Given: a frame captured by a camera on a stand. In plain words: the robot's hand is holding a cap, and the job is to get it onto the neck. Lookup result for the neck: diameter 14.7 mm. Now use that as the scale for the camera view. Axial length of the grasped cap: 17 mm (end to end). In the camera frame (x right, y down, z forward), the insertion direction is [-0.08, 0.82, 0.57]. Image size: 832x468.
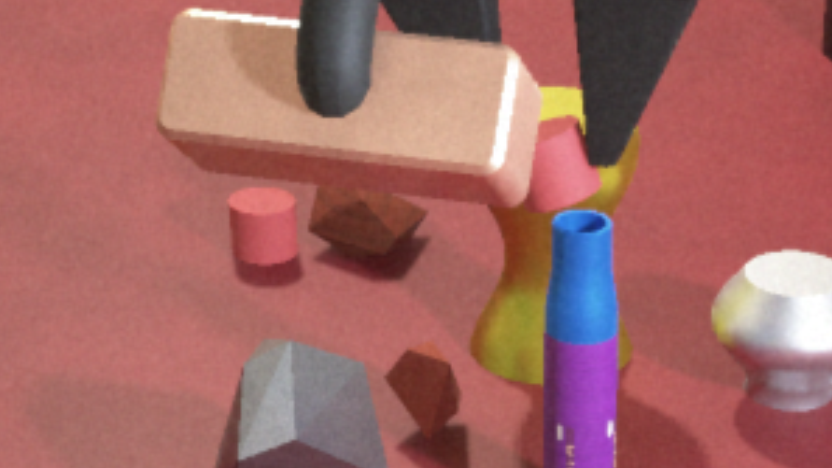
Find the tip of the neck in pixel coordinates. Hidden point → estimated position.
(582, 222)
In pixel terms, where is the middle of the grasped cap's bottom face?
(563, 196)
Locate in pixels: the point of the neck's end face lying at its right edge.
(612, 223)
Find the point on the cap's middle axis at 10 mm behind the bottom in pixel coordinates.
(549, 158)
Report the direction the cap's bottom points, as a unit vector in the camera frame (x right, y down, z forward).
[0.28, 0.84, 0.47]
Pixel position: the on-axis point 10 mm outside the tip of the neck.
(583, 184)
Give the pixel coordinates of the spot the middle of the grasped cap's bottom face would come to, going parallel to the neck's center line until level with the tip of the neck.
(563, 225)
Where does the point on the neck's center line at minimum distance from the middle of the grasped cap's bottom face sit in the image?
(582, 193)
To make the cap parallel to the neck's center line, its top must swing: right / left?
Right
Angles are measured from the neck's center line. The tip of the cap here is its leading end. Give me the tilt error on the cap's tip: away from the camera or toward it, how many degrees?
Toward the camera, 8°
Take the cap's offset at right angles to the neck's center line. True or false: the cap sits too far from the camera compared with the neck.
False
